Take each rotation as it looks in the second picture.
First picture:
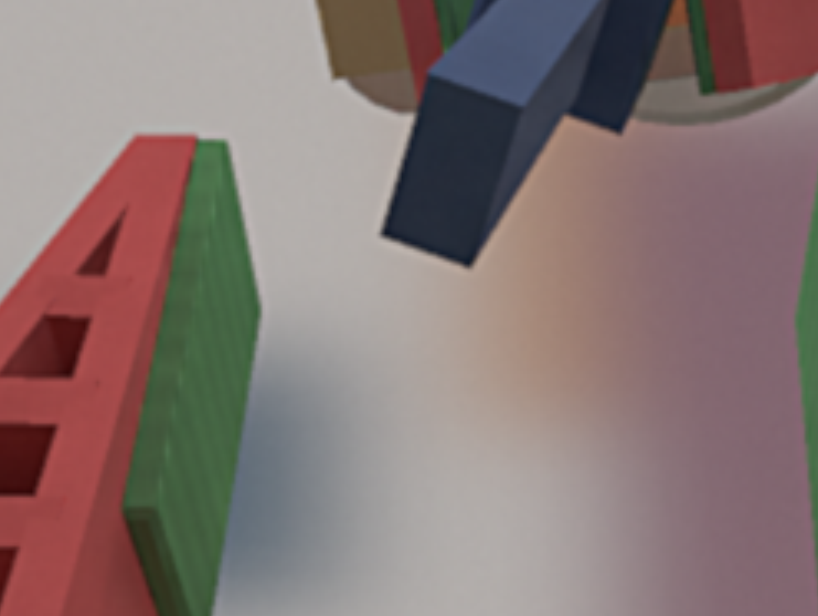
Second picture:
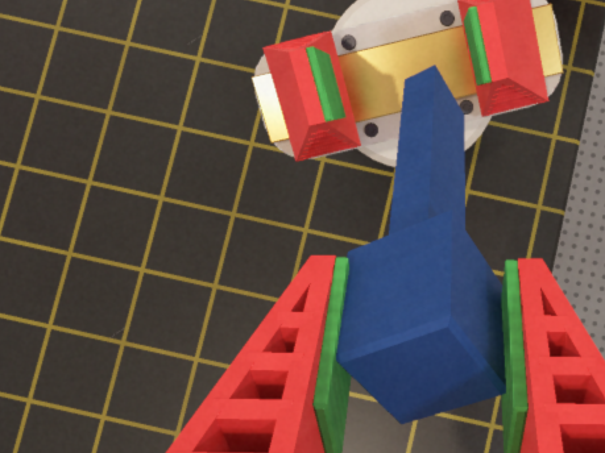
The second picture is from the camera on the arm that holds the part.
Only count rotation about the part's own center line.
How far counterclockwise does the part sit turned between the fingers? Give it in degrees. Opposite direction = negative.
28.5
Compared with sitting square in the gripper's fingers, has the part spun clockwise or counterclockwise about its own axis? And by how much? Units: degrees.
Counterclockwise, 28.5 deg
